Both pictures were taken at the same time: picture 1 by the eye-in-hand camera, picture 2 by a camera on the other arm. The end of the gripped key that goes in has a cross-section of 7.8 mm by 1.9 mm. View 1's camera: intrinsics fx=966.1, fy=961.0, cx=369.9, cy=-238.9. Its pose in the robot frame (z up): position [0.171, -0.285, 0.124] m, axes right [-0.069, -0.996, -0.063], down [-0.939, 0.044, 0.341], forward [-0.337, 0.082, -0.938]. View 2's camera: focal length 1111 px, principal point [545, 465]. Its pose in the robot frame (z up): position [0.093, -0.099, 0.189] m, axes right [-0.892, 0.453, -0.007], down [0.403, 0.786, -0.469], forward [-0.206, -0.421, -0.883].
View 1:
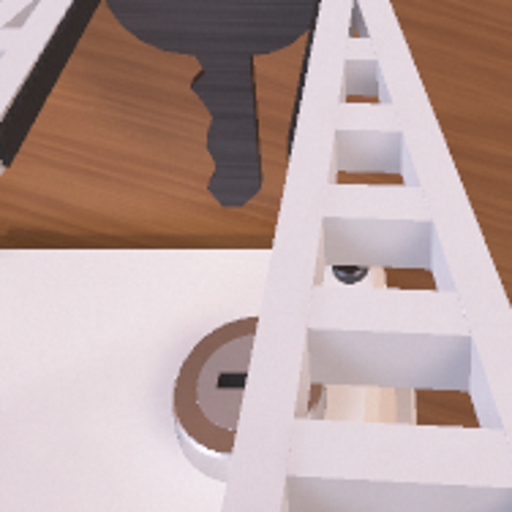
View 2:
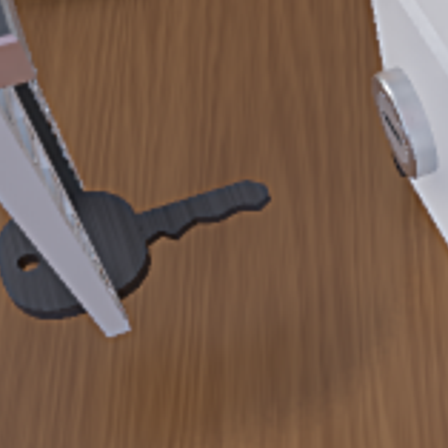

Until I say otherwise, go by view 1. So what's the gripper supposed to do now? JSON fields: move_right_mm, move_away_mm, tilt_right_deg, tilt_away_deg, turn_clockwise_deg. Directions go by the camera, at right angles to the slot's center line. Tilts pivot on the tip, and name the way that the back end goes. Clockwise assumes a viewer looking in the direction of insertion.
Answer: {"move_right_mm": -1.6, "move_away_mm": -4.3, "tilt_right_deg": -2, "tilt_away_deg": 2, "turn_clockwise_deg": 0}
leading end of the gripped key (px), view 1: [233, 201]
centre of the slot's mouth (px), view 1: [247, 380]
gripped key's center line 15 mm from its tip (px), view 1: [224, 110]
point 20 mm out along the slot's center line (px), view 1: [230, 268]
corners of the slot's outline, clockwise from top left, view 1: [219, 372], [279, 372], [276, 389], [216, 388]
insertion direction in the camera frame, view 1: [0.07, 0.94, 0.34]
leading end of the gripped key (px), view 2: [268, 192]
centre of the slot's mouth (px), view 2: [393, 128]
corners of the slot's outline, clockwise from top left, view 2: [383, 110], [400, 138], [402, 147], [385, 119]
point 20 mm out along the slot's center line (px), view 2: [296, 164]
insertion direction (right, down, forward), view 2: [0.89, -0.40, 0.21]
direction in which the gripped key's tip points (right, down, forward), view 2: [0.91, -0.35, 0.20]
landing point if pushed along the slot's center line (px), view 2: [395, 145]
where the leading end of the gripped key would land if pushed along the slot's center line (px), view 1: [255, 349]
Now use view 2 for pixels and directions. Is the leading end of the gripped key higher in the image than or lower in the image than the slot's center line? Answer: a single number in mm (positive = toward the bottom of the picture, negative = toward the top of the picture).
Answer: 3.0
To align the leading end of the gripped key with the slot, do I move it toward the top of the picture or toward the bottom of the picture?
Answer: up
